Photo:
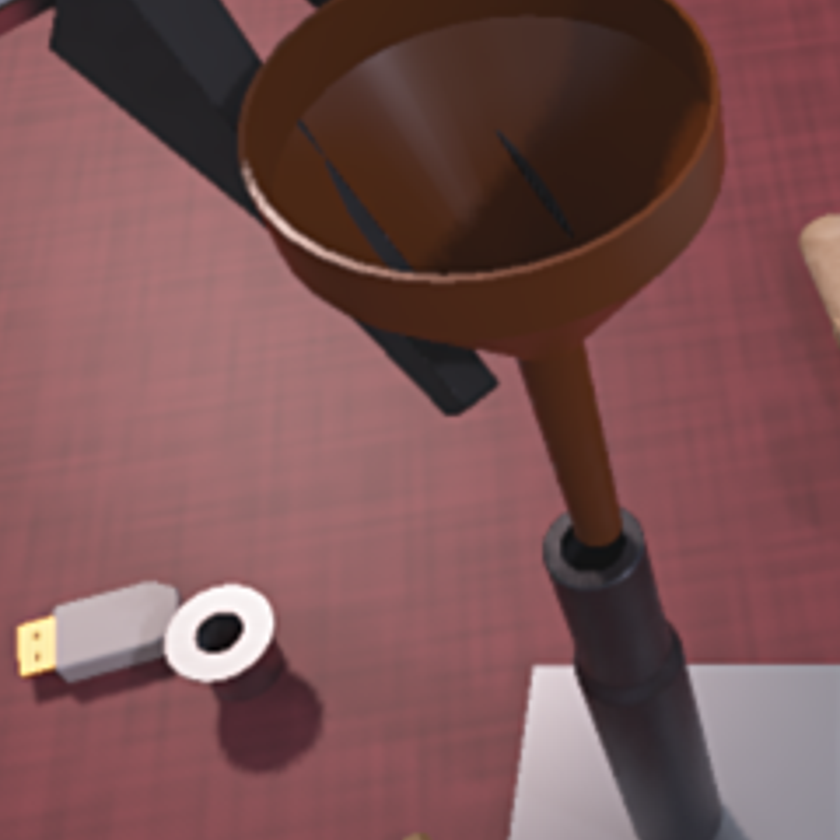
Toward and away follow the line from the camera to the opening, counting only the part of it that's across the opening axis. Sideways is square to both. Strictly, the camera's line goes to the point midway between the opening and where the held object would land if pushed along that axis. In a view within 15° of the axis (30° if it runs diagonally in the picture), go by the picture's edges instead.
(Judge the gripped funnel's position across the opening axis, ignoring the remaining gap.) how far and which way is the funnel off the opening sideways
1.8 mm right
